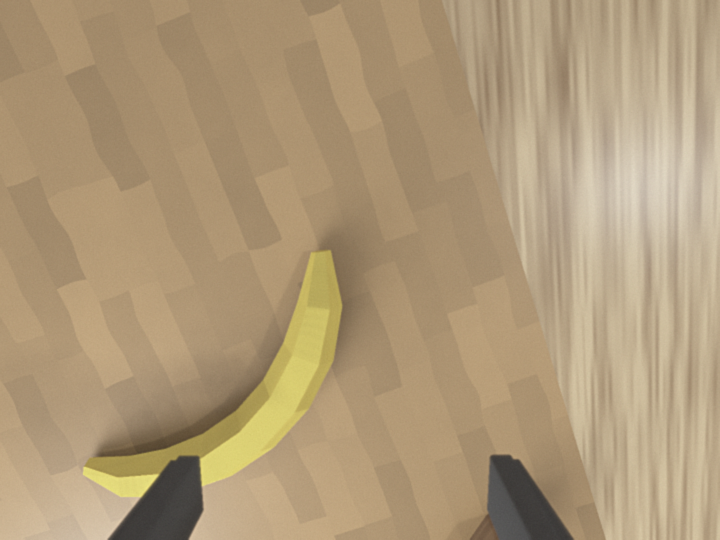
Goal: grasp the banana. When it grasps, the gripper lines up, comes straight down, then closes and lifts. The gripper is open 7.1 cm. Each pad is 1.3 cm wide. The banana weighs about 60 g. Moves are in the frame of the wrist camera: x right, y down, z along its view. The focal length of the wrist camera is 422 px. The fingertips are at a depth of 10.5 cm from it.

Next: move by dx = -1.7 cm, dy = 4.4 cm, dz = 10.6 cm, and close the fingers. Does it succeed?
No
